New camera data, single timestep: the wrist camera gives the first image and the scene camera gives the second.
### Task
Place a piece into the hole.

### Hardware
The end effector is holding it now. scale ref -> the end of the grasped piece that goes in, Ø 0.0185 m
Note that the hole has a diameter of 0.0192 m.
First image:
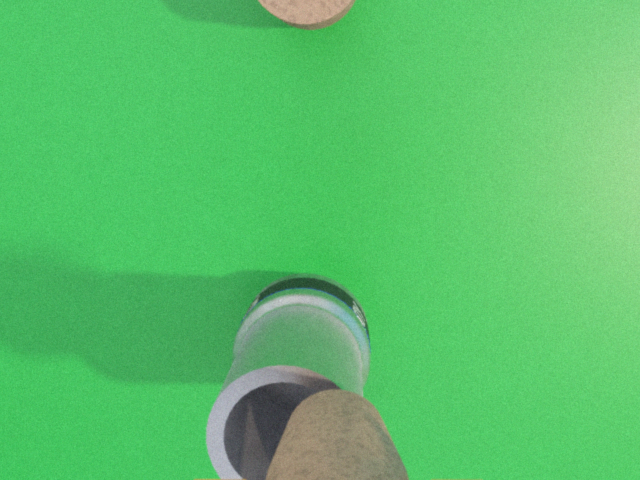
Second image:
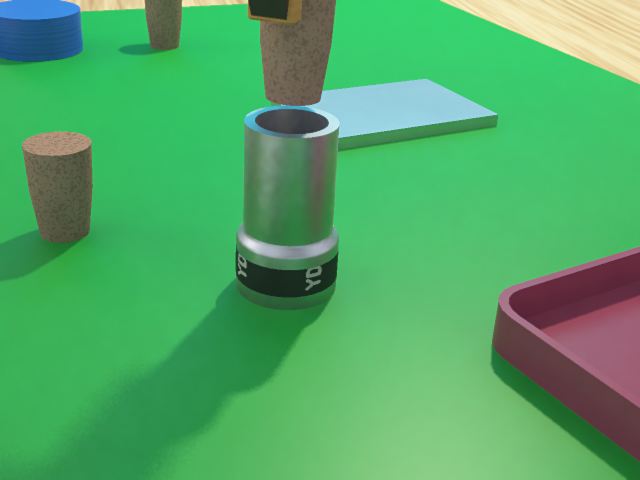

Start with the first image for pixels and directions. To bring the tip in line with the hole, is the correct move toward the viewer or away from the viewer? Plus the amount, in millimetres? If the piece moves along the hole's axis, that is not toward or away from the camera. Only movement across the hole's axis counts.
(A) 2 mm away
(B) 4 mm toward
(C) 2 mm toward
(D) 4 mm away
D
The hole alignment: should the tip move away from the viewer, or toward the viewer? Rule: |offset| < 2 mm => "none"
Away
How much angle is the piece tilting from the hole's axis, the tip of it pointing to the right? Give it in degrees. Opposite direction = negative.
-2
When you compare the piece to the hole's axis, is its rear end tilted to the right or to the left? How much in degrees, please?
Right, 2°
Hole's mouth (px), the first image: (284, 440)
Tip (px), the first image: (335, 435)
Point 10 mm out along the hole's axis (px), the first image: (277, 475)
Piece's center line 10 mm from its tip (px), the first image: (336, 472)
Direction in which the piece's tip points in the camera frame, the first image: [0.01, -0.20, 0.98]
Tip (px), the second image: (293, 97)
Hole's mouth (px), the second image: (292, 121)
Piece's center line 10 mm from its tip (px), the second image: (295, 60)
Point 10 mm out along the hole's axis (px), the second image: (293, 83)
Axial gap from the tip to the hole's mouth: 3 mm
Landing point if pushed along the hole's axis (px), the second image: (292, 110)
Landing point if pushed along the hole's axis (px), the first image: (336, 424)
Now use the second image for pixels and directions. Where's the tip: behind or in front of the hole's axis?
Behind
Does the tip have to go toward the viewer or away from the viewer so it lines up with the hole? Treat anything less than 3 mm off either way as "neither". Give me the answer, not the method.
Toward
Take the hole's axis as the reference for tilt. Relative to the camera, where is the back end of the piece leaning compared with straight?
Away from the camera
